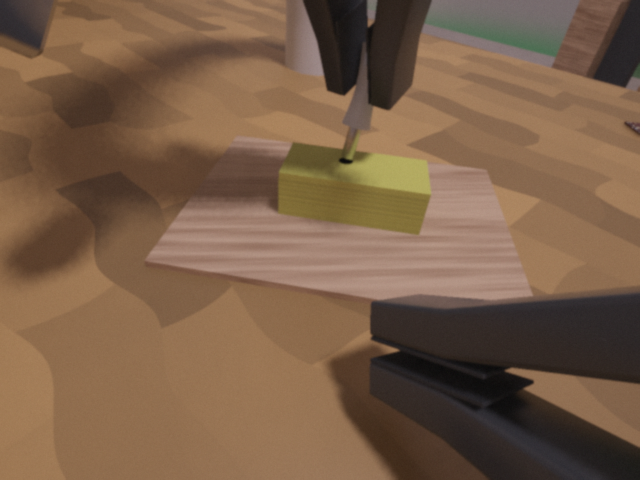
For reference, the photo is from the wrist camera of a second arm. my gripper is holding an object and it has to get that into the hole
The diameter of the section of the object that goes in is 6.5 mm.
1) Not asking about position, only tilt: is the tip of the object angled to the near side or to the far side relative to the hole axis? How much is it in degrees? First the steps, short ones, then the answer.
If it were straight, the object would be seen about 63° from end-on
It's seen about 77° from end-on
Its rear end leans 77 - 63 = 14° to the far side, so its tip points to the near side
=> Near side, 14 degrees
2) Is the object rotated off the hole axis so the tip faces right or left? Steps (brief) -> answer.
Tip at [347, 157]
30 mm back along its center line: [364, 95]
If it were straight, that would be at [355, 97]
The difference has a component of 9.0 px right
At about 2.18 px/mm, that's 9.0 / 2.18 = 4.1 mm
Its rear end leans asin(4.1 / 30) = 8° that way, so its tip points left
=> Left
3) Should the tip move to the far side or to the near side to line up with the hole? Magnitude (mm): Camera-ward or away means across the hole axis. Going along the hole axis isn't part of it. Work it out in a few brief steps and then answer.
Tip at [347, 157], hole at [345, 160]
Gap along the axis ≈ 1.4 mm
Pushed straight in, it lands at [346, 159]
Its miss has a component of 1.3 px to the far side
Scale that way ≈ 0.95 px/mm
Offset = 1.3 / 0.95 = 1.4 mm
=> Near side, 1.4 mm
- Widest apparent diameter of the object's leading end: 13 px
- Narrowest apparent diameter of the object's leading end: 3 px
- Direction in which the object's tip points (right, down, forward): [-0.24, 0.88, 0.42]
